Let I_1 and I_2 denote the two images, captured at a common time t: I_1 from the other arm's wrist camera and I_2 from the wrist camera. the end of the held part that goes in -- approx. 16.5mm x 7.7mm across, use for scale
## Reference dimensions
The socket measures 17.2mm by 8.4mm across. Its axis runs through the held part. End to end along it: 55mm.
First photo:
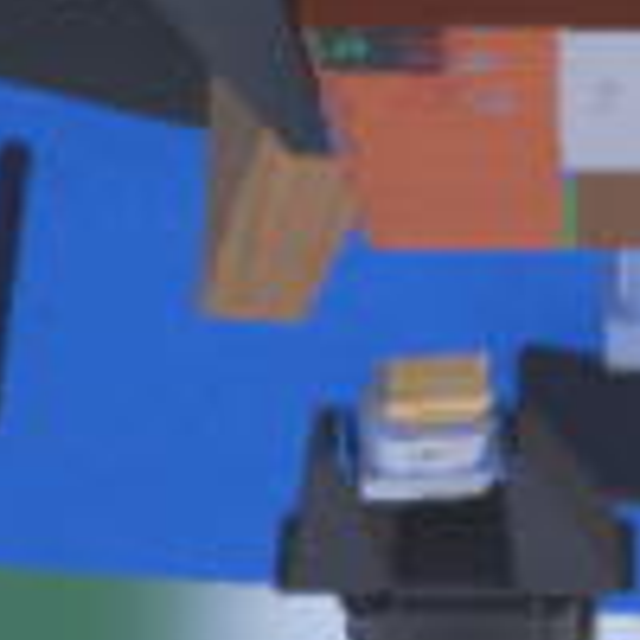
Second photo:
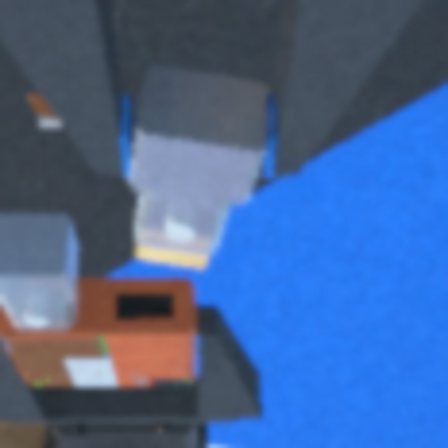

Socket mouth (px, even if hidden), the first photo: [476, 187]
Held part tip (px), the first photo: [436, 378]
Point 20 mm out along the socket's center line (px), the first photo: [485, 252]
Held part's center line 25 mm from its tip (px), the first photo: [429, 416]
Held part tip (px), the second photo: [172, 250]
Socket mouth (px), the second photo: [144, 306]
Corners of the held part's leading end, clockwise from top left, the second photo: [141, 232], [205, 242], [203, 268], [137, 258]
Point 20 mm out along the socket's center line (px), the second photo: [140, 279]
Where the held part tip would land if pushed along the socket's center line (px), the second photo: [177, 326]
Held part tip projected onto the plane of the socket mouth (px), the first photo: [400, 230]

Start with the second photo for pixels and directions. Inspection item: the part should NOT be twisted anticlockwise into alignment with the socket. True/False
False

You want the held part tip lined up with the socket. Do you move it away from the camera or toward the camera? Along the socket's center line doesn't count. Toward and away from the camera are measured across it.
Away

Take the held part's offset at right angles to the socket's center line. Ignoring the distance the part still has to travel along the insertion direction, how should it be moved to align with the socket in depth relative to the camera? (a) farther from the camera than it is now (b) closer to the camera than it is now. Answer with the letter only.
a

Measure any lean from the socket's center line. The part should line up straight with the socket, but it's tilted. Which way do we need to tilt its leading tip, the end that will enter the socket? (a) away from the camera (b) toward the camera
a

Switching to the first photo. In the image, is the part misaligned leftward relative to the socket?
Yes

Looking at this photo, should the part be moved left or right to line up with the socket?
It should be moved right.

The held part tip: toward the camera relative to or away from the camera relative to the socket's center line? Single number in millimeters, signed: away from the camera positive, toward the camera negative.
-4.2
